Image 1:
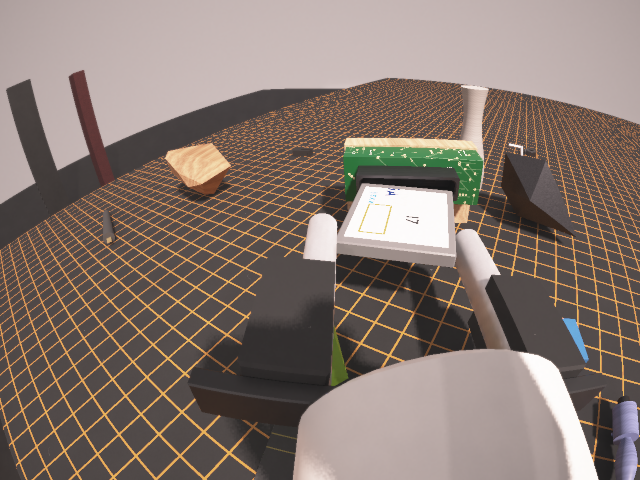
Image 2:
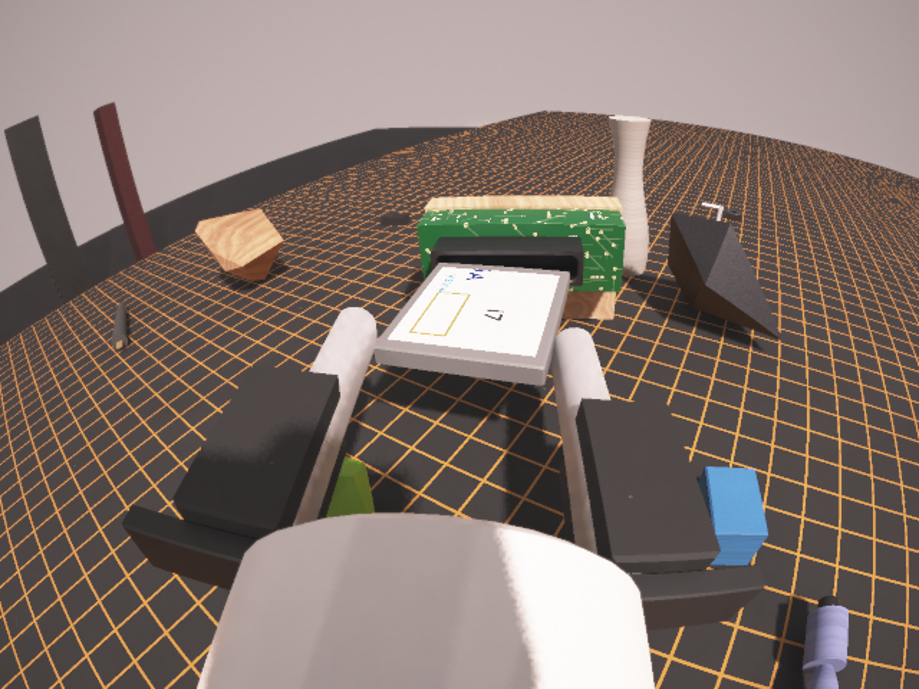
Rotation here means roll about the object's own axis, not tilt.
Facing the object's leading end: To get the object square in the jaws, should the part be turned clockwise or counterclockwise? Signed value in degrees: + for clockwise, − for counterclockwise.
-9
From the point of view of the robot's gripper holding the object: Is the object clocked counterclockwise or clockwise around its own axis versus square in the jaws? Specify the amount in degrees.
9° counterclockwise
